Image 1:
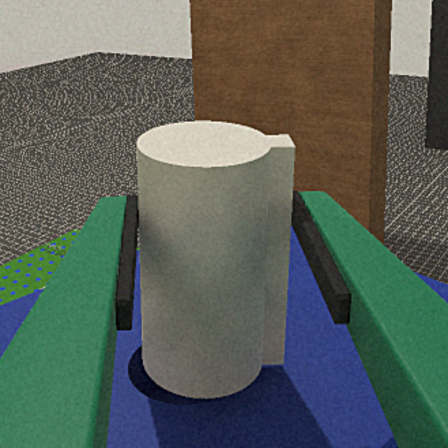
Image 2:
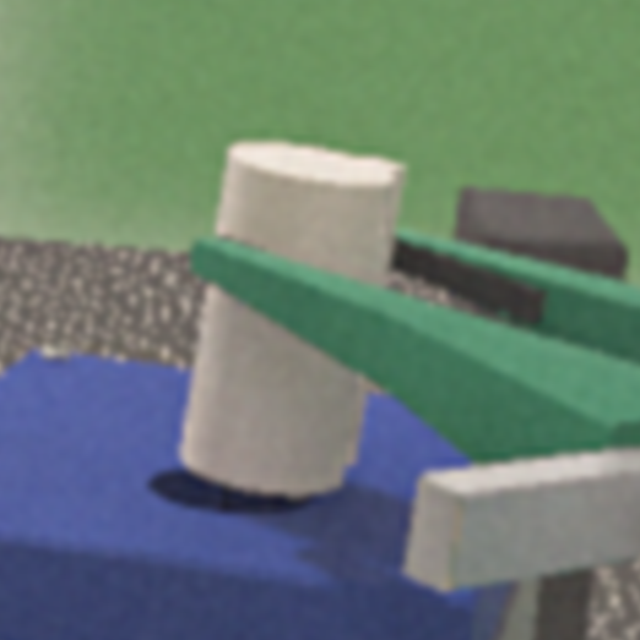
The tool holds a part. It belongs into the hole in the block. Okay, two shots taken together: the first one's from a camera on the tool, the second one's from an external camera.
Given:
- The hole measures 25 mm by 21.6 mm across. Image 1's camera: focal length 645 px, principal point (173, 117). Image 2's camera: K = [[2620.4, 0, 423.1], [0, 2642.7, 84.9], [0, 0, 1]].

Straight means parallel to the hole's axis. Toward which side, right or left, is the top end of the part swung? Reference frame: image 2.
right
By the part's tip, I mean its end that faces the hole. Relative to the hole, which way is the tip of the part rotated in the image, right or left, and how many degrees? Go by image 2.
Left, 4 degrees
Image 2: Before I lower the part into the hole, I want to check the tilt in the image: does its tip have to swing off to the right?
Yes
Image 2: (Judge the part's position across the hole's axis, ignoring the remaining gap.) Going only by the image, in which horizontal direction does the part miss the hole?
Rightward
